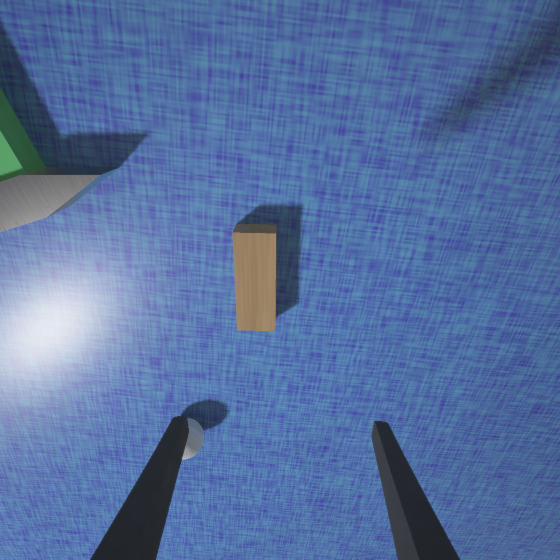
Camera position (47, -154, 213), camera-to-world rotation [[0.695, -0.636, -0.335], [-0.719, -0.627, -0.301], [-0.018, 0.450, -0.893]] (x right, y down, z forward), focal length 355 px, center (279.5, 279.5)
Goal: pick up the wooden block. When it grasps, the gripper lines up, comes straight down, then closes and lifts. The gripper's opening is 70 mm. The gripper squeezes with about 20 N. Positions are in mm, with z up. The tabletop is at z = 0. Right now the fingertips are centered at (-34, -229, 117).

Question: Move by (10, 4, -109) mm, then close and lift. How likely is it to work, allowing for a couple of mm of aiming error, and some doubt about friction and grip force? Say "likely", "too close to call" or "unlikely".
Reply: too close to call

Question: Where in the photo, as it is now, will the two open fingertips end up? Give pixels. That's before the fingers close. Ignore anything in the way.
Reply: (235, 275) and (344, 277)

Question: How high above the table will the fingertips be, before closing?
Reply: 8 mm
